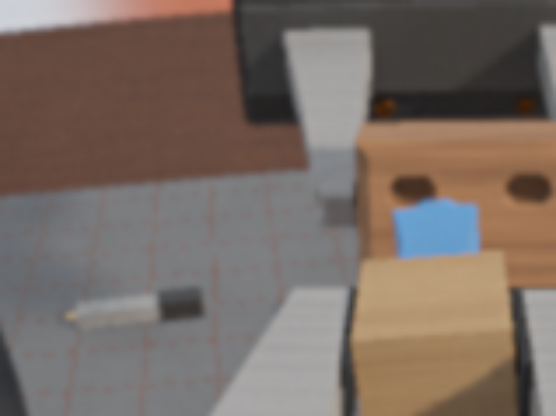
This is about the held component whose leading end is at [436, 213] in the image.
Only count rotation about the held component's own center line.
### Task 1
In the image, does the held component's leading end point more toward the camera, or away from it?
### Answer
away
